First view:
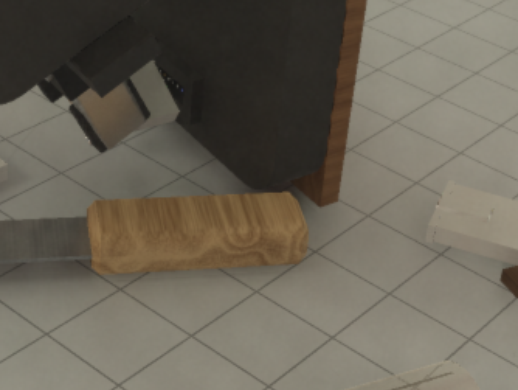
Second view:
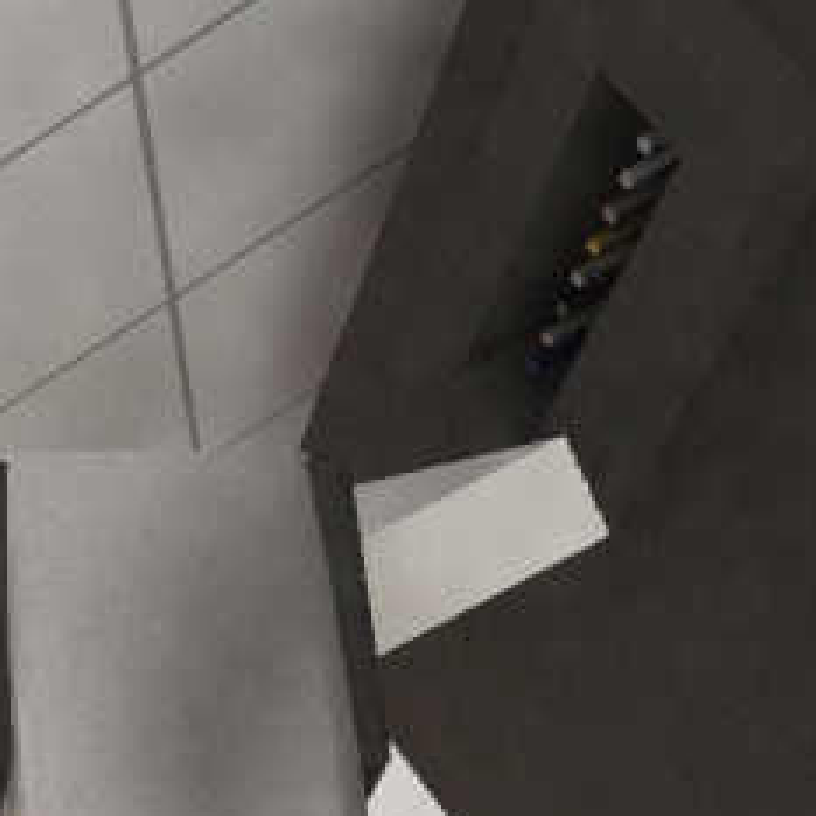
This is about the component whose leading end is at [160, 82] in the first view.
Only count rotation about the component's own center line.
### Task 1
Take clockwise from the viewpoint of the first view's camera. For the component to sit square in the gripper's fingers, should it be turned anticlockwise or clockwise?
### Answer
anticlockwise

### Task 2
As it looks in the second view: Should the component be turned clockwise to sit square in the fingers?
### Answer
no
